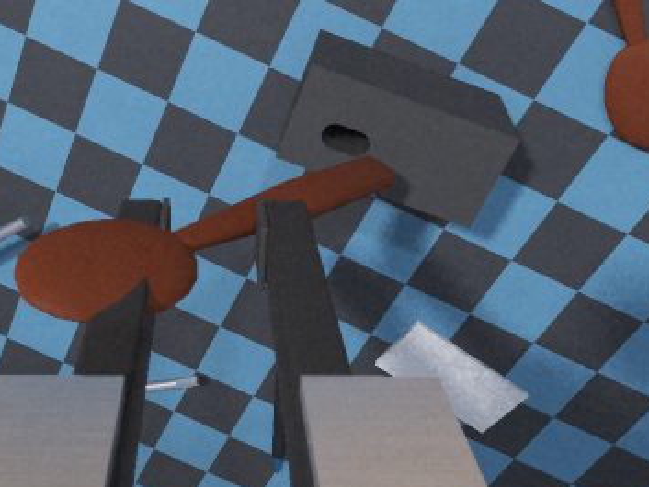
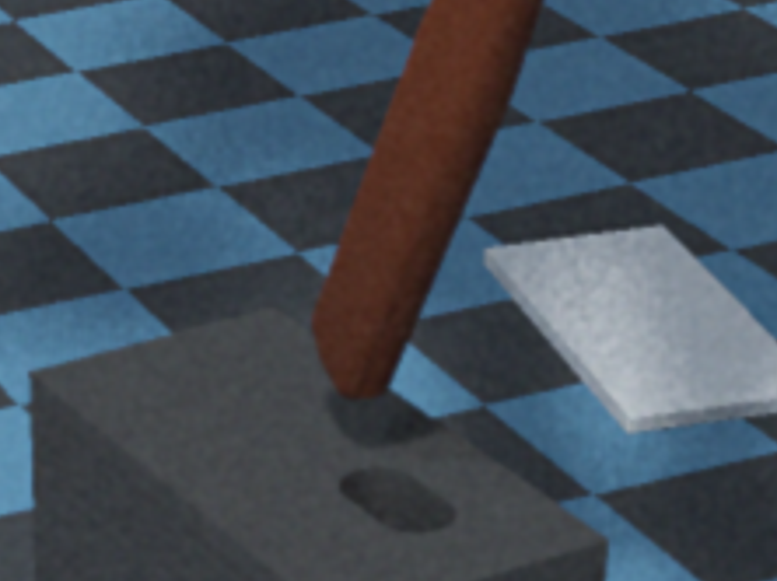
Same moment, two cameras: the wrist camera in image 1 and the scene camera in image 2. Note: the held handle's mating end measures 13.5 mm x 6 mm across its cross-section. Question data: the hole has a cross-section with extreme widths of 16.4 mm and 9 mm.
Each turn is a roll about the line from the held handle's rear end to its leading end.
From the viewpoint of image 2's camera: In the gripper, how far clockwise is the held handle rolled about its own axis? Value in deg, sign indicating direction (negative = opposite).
26
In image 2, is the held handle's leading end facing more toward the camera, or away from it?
Away
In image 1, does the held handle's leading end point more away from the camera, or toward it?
Away
